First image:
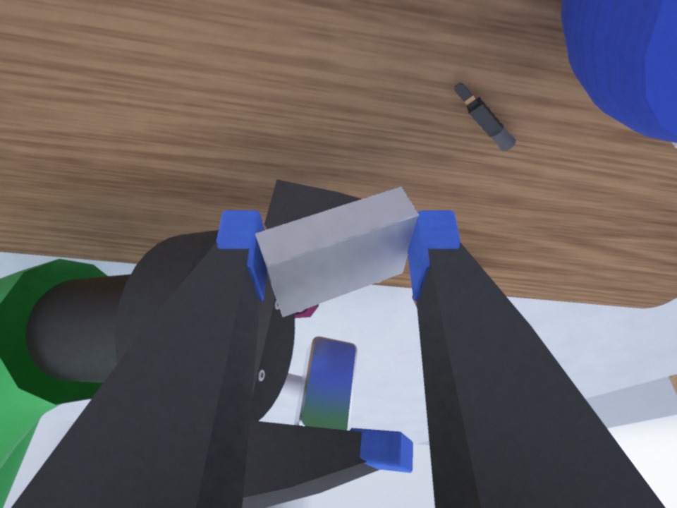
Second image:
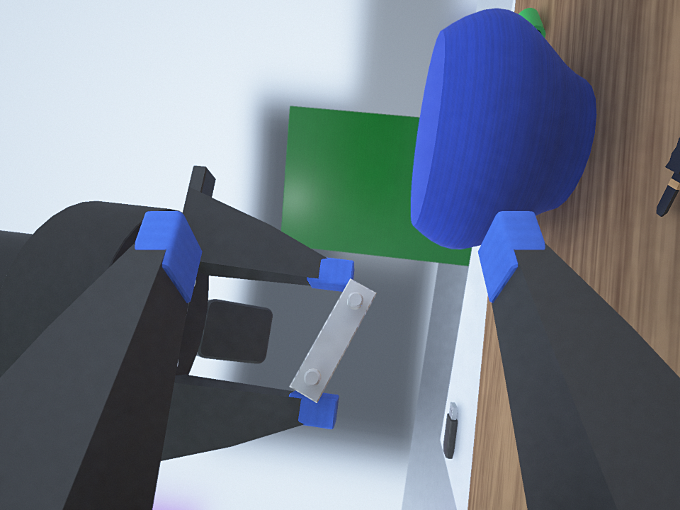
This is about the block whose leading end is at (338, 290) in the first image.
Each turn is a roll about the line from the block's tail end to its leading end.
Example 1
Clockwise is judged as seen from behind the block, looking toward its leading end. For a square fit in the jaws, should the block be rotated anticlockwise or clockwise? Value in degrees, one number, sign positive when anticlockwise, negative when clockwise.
-22.0
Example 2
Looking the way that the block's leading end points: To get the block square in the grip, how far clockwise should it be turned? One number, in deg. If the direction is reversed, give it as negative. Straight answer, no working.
22.0
